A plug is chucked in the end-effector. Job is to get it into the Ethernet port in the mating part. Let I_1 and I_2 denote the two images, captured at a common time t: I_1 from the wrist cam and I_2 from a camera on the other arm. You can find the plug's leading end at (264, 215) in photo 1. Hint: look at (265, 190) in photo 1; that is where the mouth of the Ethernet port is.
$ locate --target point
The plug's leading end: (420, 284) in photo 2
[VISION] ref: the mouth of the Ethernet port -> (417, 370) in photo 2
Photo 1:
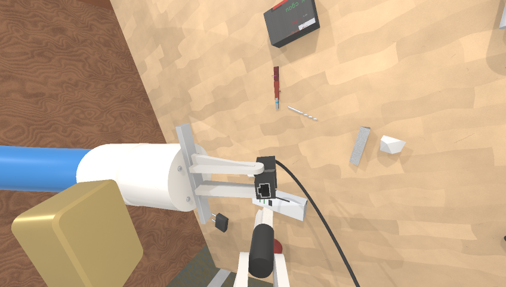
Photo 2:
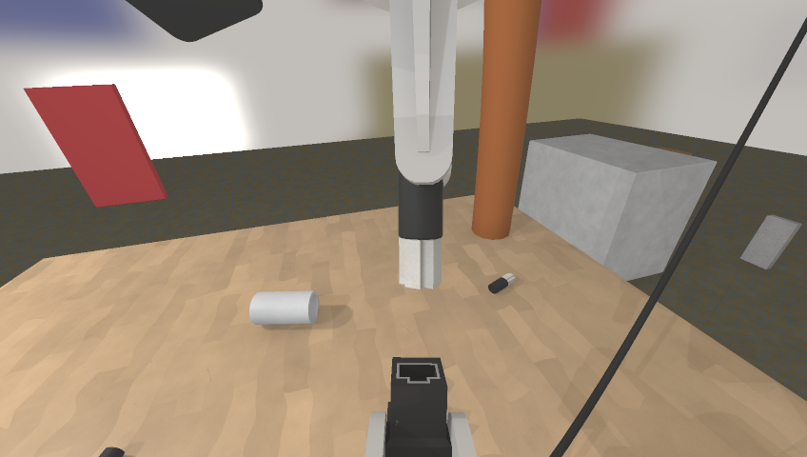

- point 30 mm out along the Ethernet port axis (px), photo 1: (263, 216)
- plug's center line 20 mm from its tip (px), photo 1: (262, 239)
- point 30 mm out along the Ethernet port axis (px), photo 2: (419, 279)
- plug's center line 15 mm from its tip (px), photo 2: (420, 237)
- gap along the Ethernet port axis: 28.1 mm
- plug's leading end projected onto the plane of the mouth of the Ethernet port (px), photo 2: (418, 369)
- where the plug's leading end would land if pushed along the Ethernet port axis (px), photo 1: (266, 191)
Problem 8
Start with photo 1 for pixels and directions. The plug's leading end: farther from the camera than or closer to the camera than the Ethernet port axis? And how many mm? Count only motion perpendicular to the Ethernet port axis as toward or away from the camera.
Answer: 0.3 mm farther
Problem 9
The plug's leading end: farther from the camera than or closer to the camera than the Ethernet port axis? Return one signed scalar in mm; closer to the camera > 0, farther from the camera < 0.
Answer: -0.3
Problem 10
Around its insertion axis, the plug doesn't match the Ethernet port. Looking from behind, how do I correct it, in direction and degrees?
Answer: Counter-clockwise by 29°
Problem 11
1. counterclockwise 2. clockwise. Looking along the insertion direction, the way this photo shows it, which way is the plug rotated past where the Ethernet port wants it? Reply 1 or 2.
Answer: 2
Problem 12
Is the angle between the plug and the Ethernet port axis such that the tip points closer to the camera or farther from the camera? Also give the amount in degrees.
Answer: 1° farther
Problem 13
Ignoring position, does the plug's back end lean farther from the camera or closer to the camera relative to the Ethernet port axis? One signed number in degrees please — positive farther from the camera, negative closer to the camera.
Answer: -1
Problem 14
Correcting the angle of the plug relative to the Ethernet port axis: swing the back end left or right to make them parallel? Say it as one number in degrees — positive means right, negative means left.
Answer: 1
